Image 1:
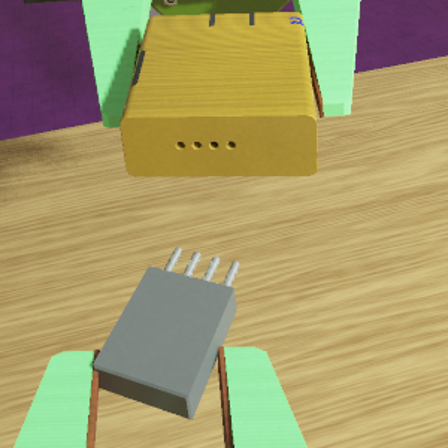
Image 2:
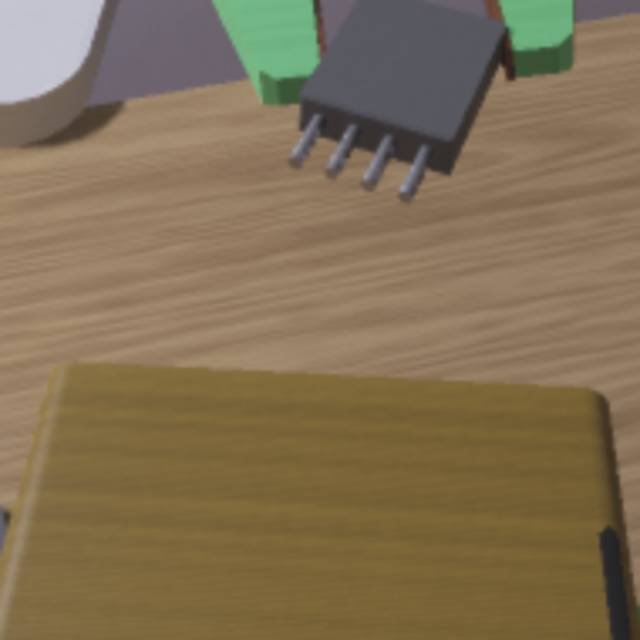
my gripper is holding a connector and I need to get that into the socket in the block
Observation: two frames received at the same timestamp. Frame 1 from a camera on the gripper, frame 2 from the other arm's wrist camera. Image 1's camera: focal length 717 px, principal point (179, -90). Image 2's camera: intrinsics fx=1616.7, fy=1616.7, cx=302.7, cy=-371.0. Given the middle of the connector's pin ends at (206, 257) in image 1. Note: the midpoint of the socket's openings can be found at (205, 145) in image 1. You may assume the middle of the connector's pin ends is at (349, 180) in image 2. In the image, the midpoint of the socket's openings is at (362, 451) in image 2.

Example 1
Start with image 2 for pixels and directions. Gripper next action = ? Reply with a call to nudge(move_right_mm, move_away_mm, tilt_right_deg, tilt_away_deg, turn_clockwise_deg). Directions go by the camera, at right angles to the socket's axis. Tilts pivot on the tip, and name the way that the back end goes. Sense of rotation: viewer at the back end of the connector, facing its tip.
nudge(2.0, 0.2, -18, 2, 3)

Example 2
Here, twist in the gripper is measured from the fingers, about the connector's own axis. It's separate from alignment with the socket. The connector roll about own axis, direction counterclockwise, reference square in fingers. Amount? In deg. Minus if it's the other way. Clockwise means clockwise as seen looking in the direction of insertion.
+8.3
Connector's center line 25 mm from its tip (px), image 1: (141, 391)
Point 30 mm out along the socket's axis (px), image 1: (194, 264)
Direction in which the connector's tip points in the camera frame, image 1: [0.40, -0.34, 0.85]
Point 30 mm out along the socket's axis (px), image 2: (372, 172)
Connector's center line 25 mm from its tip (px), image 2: (434, 21)
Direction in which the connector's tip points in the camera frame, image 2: [-0.37, 0.36, -0.86]
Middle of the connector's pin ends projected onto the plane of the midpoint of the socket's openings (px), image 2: (334, 448)
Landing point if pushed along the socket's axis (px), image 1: (215, 144)

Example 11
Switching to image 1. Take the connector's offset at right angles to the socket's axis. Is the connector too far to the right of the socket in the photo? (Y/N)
Y

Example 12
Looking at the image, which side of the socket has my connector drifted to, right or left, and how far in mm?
Right, 1.9 mm
